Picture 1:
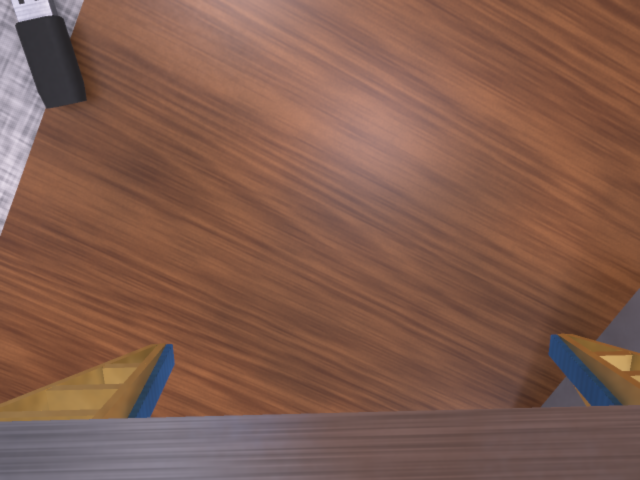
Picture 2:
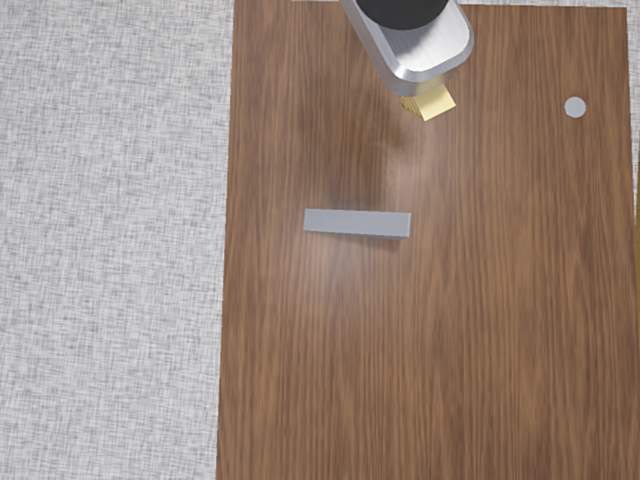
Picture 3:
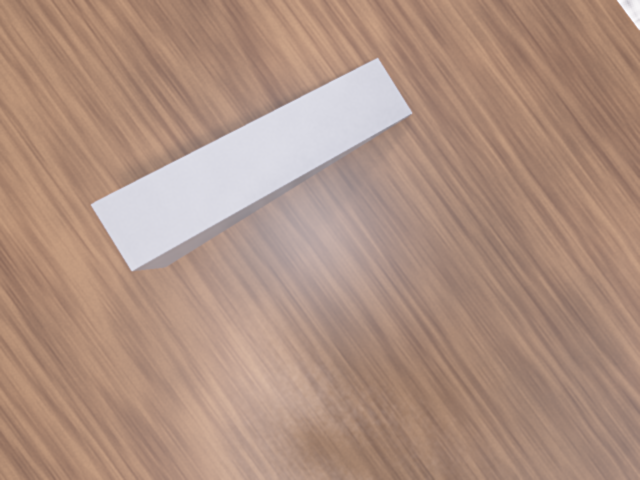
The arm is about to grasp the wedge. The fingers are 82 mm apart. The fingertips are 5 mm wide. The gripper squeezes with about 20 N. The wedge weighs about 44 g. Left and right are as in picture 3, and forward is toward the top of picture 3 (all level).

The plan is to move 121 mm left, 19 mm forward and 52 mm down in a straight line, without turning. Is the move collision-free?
Yes
